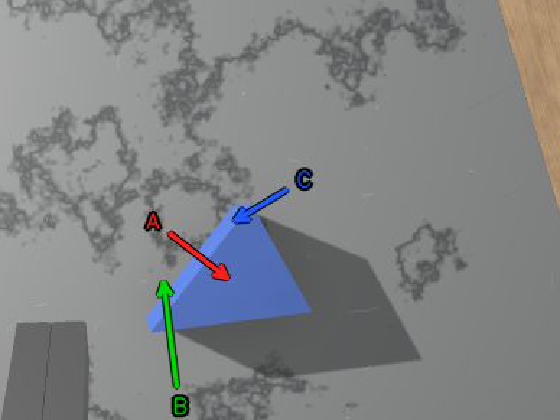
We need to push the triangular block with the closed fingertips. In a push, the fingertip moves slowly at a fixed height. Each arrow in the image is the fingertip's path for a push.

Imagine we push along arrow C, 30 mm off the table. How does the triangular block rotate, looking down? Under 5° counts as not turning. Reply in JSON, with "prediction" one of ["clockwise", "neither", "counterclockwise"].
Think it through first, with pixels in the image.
The push goes from (286, 190) to (235, 220).
In the image, it goes mostly left.
The center of mass is at (229, 278). Projected to the push's height, it's at (233, 280).
The push's line passes above the center of mass.
Pushing left, above the center of mass, turns it counterclockwise.
Answer: {"prediction": "counterclockwise"}
